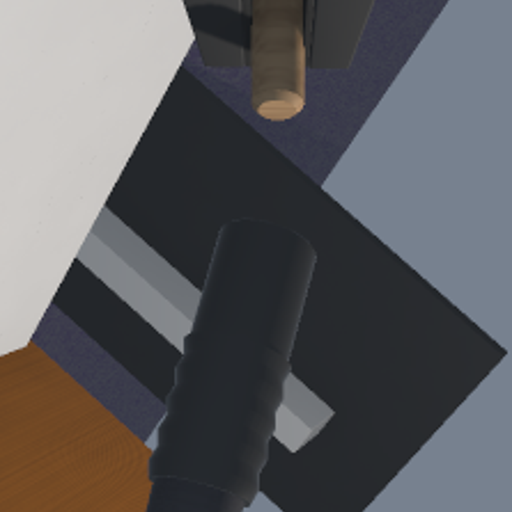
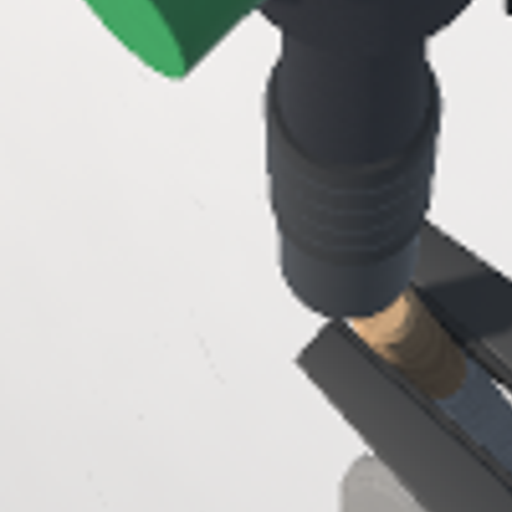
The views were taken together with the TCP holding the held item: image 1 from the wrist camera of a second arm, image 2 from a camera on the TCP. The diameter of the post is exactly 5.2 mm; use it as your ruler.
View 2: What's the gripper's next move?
Swing the held item's tail end 12° to the left and 9° toward the bottom of the picture, pivoting on its leading end. Shift the held item 1.1 mm toward the bottom of the picture. Then guide it straight on.
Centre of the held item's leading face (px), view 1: (268, 242)
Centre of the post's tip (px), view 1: (277, 110)
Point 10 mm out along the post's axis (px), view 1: (277, 207)
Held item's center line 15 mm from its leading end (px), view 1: (228, 386)
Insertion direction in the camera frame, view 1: [0.00, -0.99, 0.14]
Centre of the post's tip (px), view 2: (382, 308)
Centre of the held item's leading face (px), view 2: (347, 255)
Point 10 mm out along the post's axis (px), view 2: (356, 281)
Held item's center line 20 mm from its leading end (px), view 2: (352, 134)
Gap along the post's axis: 13.3 mm
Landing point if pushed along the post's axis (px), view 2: (382, 293)
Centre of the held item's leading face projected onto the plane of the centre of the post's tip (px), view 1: (269, 114)
